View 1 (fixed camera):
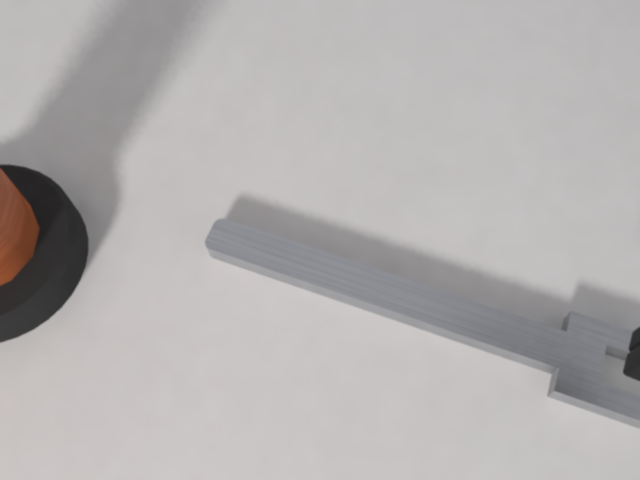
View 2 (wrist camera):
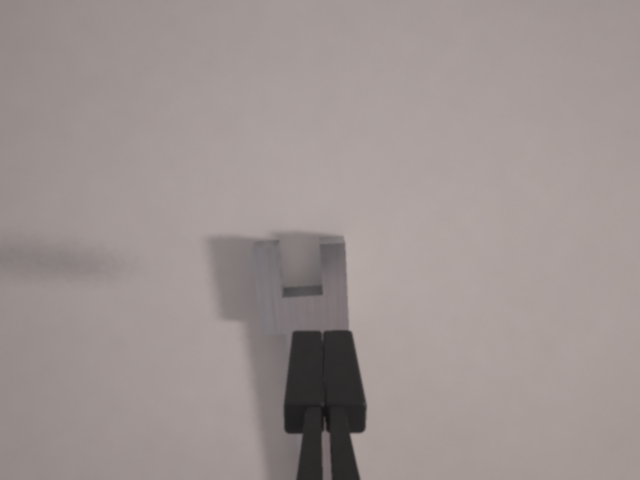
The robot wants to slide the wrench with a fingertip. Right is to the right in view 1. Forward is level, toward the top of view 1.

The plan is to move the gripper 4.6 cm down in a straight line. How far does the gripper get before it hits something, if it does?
About 3.7 cm
